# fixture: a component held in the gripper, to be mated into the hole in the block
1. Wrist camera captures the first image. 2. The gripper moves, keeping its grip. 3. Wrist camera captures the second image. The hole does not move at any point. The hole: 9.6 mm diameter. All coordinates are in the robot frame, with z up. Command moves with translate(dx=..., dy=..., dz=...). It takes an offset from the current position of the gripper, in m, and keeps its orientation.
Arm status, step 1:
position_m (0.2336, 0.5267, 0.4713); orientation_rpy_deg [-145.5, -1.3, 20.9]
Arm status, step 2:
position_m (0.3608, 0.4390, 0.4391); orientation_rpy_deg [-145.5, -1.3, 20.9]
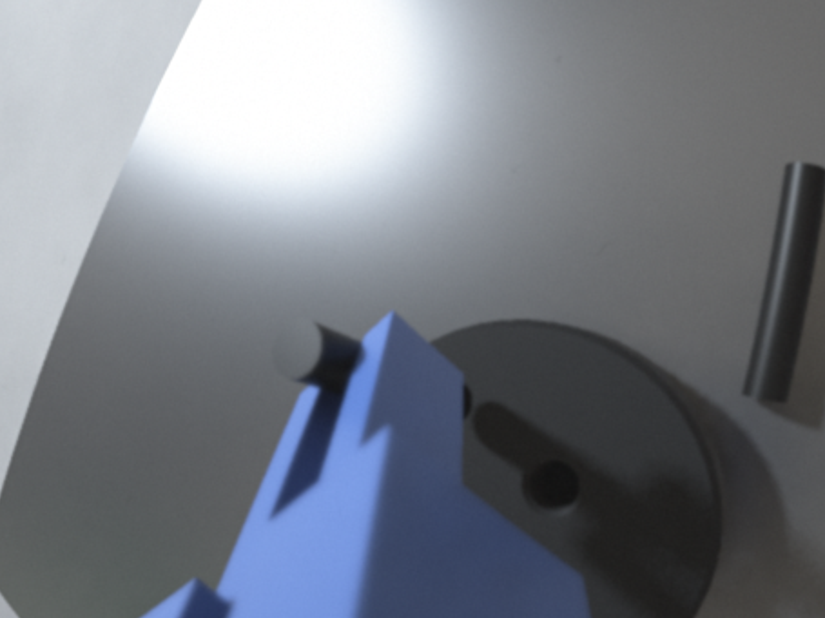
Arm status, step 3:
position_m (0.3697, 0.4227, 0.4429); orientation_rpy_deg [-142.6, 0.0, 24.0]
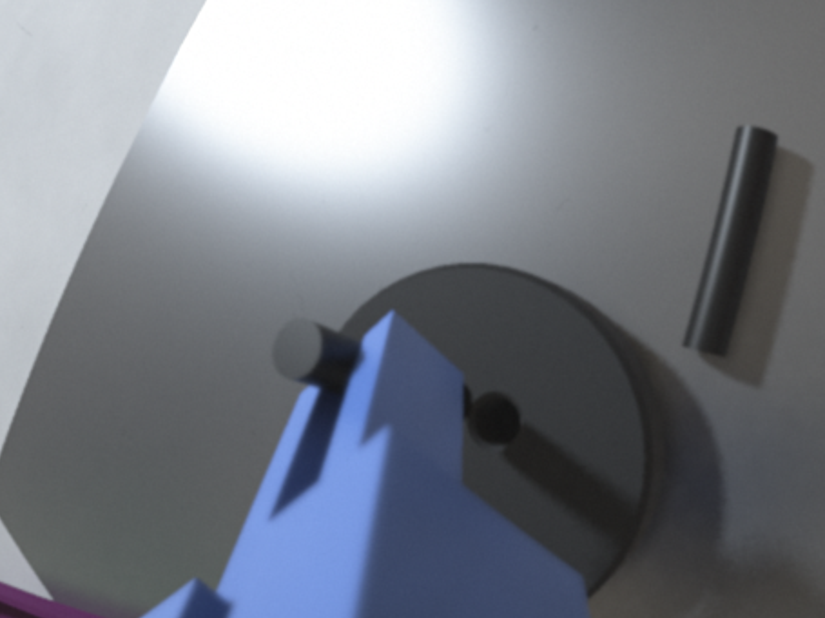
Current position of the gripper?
(0.3697, 0.4227, 0.4429)
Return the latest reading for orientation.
[-142.6, 0.0, 24.0]
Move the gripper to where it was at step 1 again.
translate(dx=-0.1361, dy=0.1040, dz=0.0284)
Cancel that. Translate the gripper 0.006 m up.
translate(dx=0.0000, dy=0.0000, dz=0.0060)
